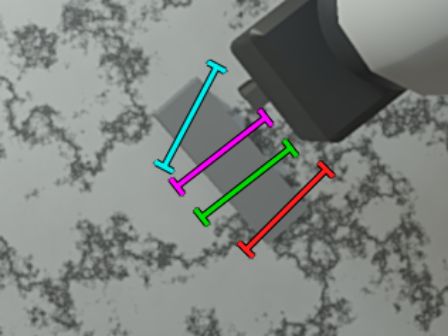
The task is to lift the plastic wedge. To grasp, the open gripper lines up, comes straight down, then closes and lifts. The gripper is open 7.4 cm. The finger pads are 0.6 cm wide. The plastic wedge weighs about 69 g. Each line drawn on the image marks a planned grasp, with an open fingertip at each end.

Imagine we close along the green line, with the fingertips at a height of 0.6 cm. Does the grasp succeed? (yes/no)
yes
